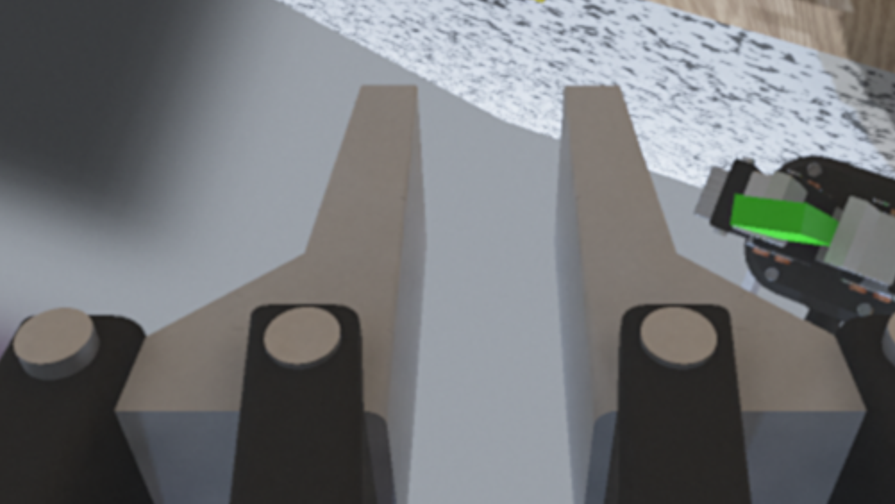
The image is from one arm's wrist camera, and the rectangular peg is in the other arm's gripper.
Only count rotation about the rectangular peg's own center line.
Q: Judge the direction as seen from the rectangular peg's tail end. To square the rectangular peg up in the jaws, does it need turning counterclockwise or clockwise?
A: counterclockwise

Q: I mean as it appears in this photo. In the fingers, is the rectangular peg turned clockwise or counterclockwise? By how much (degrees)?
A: 12° counterclockwise
